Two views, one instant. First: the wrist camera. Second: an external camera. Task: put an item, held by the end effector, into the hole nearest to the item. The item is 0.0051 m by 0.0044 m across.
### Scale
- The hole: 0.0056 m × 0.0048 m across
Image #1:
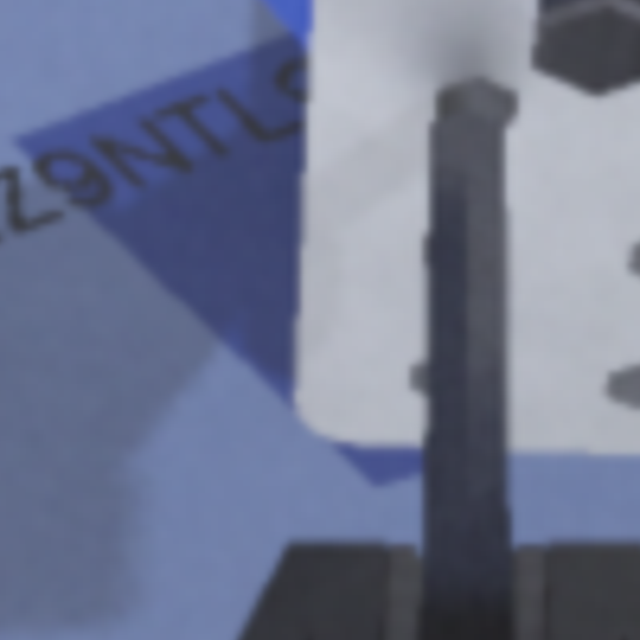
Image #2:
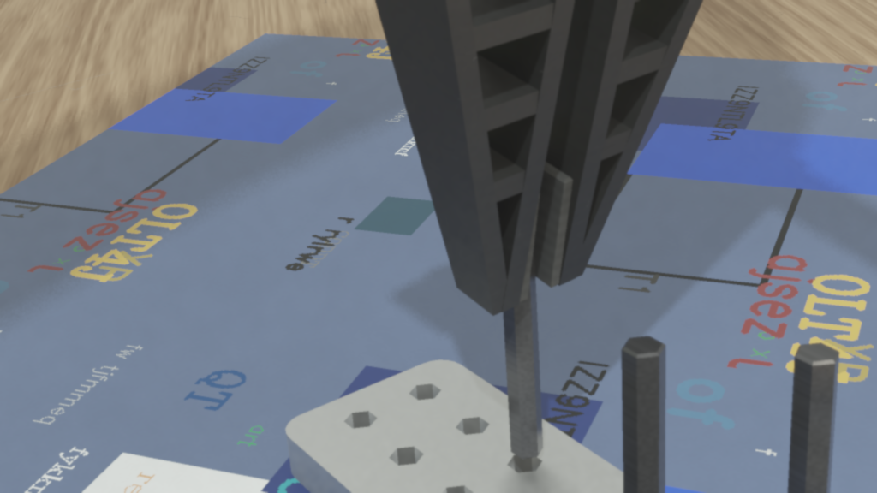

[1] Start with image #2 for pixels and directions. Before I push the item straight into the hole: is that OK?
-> Not yet. Roll the item 3.9 deg clockwise, as seen from its tail end. Then push it straight in.
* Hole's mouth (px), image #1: (476, 107)
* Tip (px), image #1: (467, 132)
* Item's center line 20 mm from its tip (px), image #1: (466, 431)
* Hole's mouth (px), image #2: (524, 462)
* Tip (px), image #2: (527, 451)
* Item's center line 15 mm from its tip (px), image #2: (522, 367)
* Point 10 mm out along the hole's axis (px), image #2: (521, 408)
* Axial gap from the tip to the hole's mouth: 2.0 mm
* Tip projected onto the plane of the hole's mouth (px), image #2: (527, 461)
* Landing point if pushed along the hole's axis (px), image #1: (468, 105)
